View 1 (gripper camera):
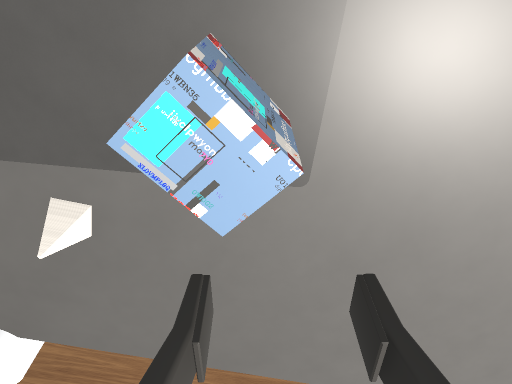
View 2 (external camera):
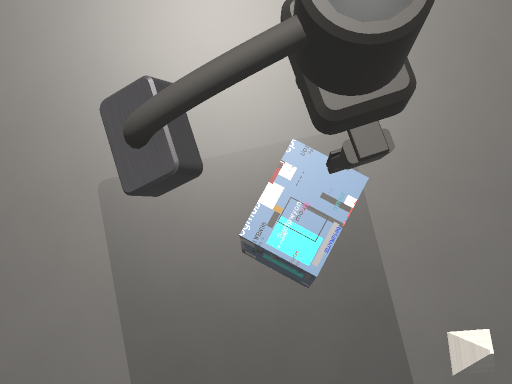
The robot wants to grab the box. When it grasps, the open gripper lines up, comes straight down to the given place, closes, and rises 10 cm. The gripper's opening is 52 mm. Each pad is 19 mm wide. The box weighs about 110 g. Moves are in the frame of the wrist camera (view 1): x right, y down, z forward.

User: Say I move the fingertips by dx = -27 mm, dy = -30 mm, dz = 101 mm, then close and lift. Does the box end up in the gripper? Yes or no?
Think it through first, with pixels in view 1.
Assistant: Open fingertips: (192, 203) and (269, 203)
Their height above the table: 59 mm
Way in: clear.
The fingers overlap it by 31 mm from their tips.
They meet a corner or a slope.
That's too steep for friction to hold.
Answer: No
